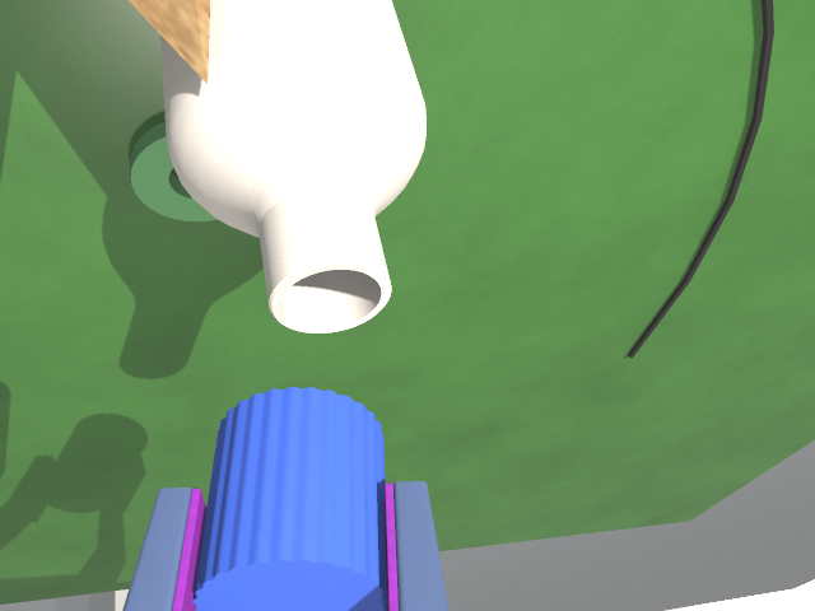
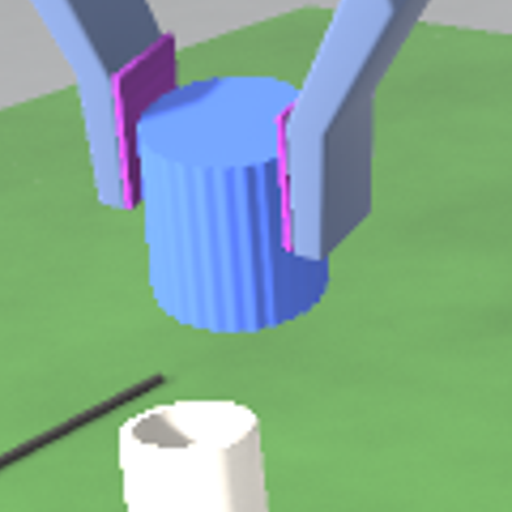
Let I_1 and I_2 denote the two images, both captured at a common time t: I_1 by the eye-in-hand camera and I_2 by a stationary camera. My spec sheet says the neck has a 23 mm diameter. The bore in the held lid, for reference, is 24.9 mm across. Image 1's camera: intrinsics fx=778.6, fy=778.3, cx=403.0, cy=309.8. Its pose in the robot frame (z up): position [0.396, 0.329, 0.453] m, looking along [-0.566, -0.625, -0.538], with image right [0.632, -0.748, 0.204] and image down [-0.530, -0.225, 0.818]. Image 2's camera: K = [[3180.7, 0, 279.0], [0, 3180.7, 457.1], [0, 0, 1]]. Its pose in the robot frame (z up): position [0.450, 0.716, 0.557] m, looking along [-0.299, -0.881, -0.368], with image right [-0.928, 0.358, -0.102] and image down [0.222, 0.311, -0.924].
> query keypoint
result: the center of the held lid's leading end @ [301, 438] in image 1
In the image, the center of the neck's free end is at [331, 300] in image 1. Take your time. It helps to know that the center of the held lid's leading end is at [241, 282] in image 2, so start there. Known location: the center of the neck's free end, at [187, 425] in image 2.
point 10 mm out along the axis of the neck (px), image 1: [340, 346]
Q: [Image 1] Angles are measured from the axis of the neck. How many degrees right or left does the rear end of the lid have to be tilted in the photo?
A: 9° right.
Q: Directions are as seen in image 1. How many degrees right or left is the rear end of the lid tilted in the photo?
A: 9° left.
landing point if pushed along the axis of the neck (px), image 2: [256, 417]
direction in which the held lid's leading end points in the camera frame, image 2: [0.06, 0.81, 0.59]
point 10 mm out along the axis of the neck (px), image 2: [180, 369]
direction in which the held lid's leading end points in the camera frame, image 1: [-0.05, -0.71, 0.70]
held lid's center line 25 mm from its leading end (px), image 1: [294, 574]
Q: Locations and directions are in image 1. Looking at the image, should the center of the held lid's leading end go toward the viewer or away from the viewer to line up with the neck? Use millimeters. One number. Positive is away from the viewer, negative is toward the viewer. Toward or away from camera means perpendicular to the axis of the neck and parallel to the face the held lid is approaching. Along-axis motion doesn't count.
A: -6.4
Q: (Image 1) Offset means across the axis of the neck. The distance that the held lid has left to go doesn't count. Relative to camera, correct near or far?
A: Near
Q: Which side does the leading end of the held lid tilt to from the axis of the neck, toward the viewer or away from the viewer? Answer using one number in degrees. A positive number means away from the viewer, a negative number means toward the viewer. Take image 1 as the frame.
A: 11
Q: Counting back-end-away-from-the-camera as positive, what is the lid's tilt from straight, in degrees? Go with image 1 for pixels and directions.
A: -11 degrees
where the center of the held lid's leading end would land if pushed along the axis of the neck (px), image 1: [285, 327]
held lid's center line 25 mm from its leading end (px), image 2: [230, 148]
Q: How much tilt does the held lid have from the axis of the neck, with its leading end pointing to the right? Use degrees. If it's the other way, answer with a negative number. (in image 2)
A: -1
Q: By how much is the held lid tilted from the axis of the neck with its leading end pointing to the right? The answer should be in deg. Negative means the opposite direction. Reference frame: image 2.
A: -1
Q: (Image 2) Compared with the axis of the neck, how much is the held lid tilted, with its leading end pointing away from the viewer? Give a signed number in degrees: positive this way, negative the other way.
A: 14
